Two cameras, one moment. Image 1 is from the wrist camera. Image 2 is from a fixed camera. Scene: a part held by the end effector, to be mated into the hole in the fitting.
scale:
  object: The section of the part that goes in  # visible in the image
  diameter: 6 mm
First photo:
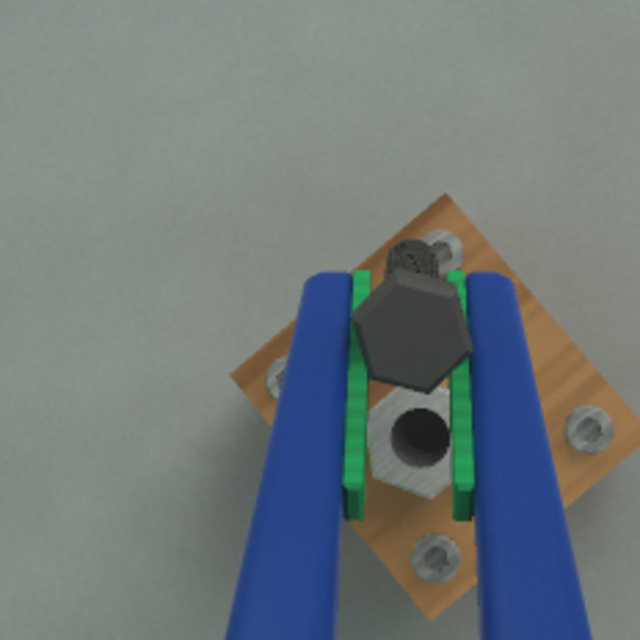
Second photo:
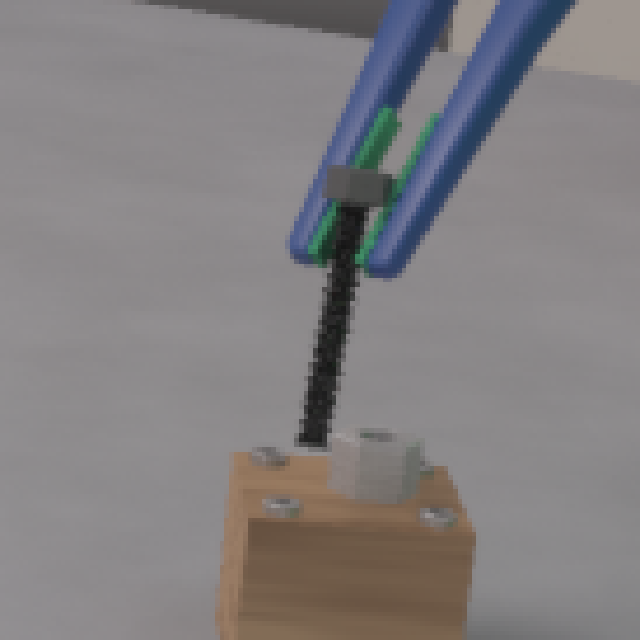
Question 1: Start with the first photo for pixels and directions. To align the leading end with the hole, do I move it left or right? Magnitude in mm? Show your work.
Leading end at (412,263), hole at (420,438)
Gap along the axis ≈ 1.6 mm
Pushed straight in, it lands at (412,264)
Its miss has a component of 7.4 px left
Scale that way ≈ 8.58 px/mm
Offset = 7.4 / 8.58 = 0.9 mm
=> 0.9 mm right
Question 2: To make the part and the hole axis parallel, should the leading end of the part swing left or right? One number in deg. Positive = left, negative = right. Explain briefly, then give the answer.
Leading end at (412,263)
30 mm back along its center line: (412,310)
If it were straight, that would be at (395,242)
The difference has a component of 16.3 px right
At about 10.6 px/mm, that's 16.3 / 10.6 = 1.5 mm
Its tail end leans asin(1.5 / 30) = 3° that way, so its leading end points left
=> -3
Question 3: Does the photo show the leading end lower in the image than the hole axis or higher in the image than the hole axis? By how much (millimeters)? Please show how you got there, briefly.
Leading end at (412,263), hole at (420,438)
Gap along the axis ≈ 1.6 mm
Pushed straight in, it lands at (412,264)
Its miss has a component of 174.1 px up in the image
Scale that way ≈ 8.61 px/mm
Offset = 174.1 / 8.61 = 20.2 mm
=> 20.2 mm higher
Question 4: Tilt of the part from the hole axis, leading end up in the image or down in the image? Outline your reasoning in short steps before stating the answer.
Leading end at (412,263)
30 mm back along its center line: (412,310)
If it were straight, that would be at (395,242)
The difference has a component of 67.6 px down in the image
At about 10.6 px/mm, that's 67.6 / 10.6 = 6.4 mm
Its tail end leans asin(6.4 / 30) = 12° that way, so its leading end points up in the image
=> up
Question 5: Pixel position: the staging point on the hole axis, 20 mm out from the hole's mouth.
(411,450)
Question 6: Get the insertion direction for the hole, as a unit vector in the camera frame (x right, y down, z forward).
[0.07, 0.07, 1.00]
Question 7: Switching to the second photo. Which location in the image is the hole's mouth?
(378,435)
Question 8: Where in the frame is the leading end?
(311,447)
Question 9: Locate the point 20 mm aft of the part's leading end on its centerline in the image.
(335,317)
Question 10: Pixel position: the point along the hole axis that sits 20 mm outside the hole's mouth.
(393,311)
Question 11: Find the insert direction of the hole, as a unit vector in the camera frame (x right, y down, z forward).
[-0.07, 0.93, 0.35]
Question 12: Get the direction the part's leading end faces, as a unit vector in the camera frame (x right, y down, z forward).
[-0.17, 0.97, 0.16]
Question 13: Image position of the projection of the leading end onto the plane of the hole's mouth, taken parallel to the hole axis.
(310,457)
